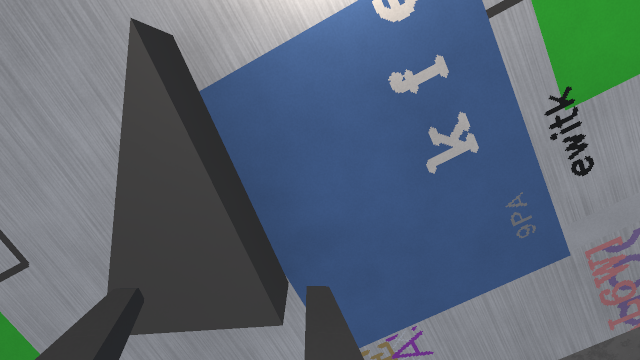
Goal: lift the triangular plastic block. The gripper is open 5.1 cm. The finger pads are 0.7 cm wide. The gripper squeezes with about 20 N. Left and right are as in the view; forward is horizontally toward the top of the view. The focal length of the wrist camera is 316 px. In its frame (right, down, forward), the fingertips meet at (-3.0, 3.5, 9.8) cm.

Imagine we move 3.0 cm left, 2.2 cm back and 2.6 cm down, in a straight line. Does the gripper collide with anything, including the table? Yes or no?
Yes
